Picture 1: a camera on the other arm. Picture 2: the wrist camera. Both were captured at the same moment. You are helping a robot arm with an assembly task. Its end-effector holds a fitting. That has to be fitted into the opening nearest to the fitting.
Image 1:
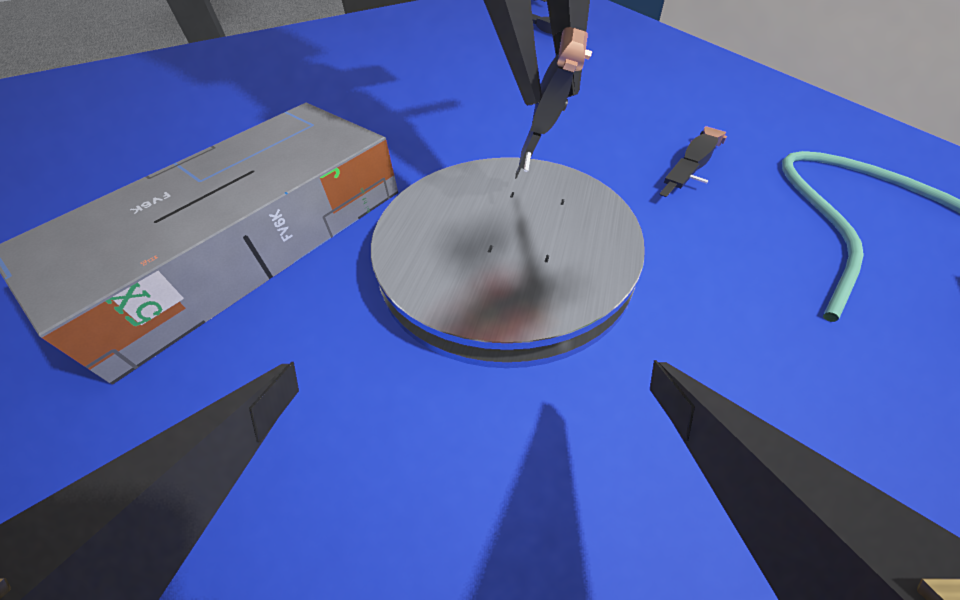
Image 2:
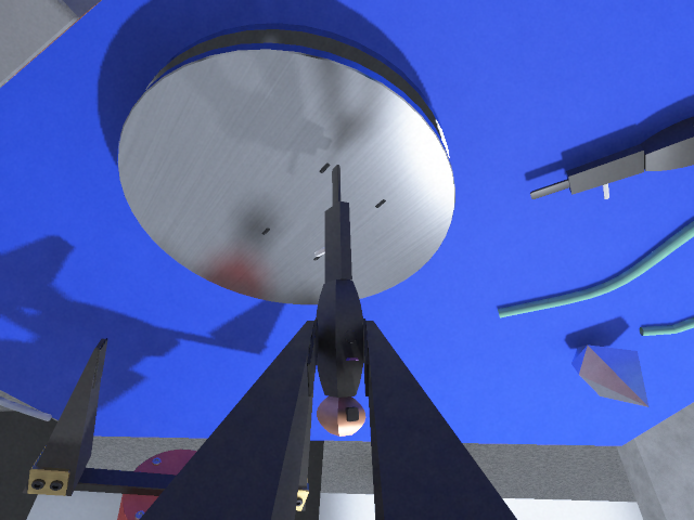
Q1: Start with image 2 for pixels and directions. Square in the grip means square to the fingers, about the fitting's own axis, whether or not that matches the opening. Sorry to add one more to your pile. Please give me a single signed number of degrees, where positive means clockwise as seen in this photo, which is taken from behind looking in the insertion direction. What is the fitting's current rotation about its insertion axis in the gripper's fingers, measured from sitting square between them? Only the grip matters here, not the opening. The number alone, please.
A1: 30

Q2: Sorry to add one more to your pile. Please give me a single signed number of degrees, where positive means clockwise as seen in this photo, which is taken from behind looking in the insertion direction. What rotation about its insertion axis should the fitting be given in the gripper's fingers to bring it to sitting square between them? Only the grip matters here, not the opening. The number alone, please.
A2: -30

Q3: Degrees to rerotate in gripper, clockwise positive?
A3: -30°

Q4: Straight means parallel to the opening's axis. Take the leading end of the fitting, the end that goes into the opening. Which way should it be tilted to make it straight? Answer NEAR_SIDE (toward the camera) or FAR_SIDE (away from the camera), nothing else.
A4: FAR_SIDE

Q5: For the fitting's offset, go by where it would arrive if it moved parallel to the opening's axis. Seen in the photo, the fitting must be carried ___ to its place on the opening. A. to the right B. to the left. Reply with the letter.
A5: B

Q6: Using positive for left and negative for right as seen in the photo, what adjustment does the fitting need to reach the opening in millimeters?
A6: +4 mm

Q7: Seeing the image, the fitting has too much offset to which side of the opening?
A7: The right

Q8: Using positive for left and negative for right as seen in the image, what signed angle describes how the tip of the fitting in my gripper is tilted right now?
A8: 6°

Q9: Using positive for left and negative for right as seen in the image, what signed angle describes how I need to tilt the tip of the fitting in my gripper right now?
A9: -6°

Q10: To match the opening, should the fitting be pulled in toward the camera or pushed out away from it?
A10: Pushed out

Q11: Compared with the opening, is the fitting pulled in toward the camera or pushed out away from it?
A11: Pulled in
